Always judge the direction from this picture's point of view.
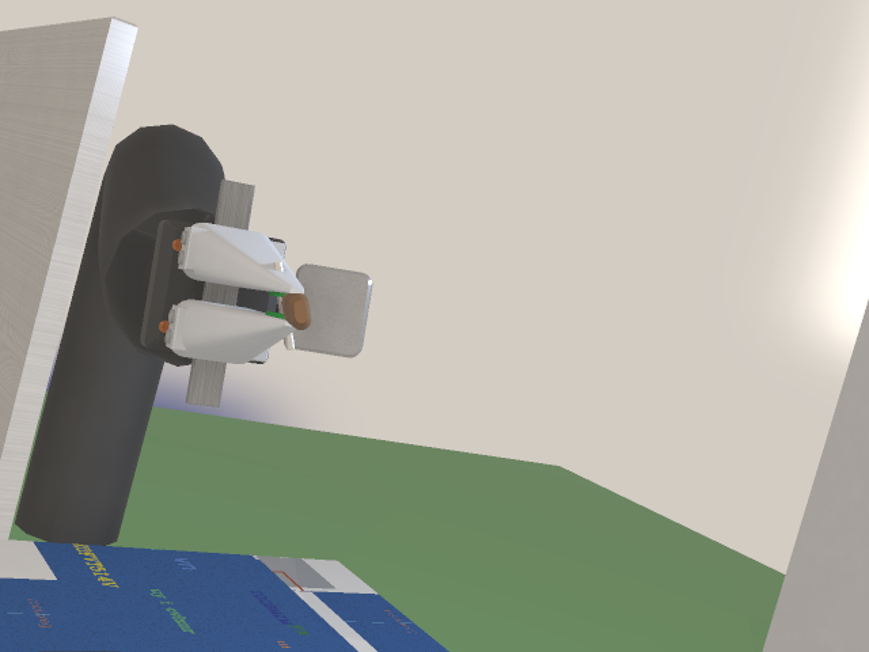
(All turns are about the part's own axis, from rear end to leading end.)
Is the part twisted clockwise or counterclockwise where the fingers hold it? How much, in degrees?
counterclockwise, 18°
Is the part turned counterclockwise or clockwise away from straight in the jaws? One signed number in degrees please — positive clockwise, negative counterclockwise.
-18
